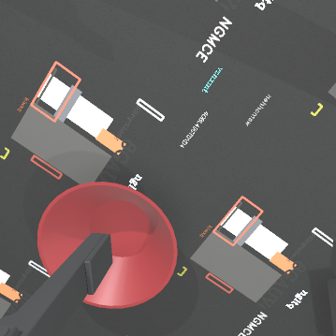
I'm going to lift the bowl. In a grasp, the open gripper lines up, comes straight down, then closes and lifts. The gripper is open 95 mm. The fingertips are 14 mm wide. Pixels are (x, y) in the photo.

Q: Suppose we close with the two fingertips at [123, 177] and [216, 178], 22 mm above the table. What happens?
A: A finger hits the bowl on the way in.
